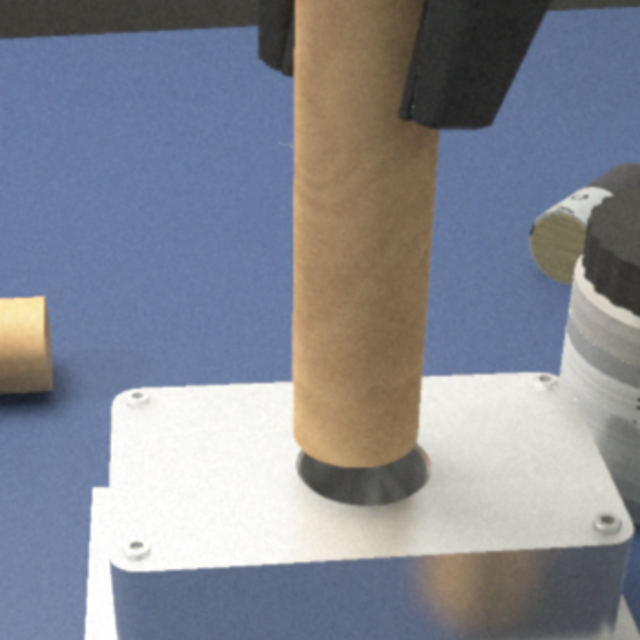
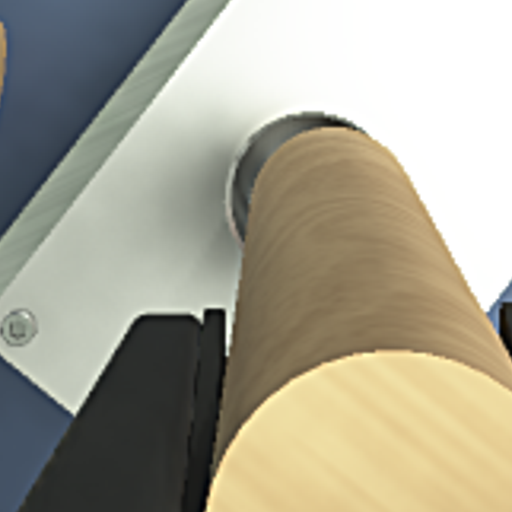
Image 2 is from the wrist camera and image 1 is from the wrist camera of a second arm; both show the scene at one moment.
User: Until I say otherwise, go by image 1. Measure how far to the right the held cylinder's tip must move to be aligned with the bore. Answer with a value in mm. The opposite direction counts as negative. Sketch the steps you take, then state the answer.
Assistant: Leading end at (355, 430), bore at (363, 464)
Gap along the axis ≈ 6.8 mm
Pushed straight in, it lands at (354, 457)
Its miss has a component of 9.6 px to the left
Scale that way ≈ 4.76 px/mm
Offset = 9.6 / 4.76 = 2.0 mm
So: +2.0
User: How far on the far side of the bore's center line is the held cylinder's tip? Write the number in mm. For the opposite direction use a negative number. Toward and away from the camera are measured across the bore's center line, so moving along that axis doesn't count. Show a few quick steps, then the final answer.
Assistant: Leading end at (355, 430), bore at (363, 464)
Gap along the axis ≈ 6.8 mm
Pushed straight in, it lands at (354, 457)
Its miss has a component of 7.1 px further from the camera
Scale that way ≈ 2.77 px/mm
Offset = 7.1 / 2.77 = 2.6 mm
So: +2.6
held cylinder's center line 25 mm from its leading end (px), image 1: (359, 326)
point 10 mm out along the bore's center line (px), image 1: (365, 425)
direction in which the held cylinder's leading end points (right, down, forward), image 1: [-0.03, 0.82, 0.57]
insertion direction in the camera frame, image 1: [-0.03, 0.82, 0.57]
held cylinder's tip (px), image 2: (333, 211)
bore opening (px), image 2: (312, 199)
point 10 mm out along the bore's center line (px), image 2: (313, 212)
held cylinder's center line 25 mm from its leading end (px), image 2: (340, 250)
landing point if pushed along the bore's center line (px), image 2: (332, 202)
